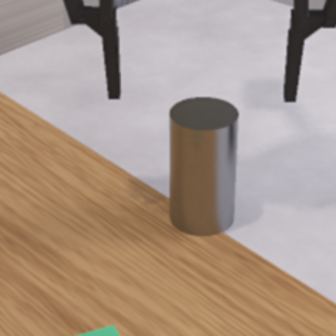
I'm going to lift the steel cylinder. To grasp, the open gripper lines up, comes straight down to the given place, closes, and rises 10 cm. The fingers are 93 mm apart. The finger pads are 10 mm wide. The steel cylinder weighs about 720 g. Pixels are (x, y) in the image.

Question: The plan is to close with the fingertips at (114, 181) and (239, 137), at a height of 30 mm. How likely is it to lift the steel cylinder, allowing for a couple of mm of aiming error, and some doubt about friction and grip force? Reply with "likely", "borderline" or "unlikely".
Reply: unlikely
